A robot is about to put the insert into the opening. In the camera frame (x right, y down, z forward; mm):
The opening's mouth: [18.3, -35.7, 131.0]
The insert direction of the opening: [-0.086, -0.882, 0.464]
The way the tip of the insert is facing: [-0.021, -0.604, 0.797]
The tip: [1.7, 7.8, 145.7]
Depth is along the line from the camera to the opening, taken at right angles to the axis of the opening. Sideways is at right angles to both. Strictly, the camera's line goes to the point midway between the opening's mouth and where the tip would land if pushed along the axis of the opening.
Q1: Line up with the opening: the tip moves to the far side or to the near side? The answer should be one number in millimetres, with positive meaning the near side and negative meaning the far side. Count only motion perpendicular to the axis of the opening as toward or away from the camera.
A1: +30

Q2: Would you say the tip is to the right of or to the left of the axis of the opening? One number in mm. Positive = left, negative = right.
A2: +24

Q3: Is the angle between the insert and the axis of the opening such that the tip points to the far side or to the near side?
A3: far side
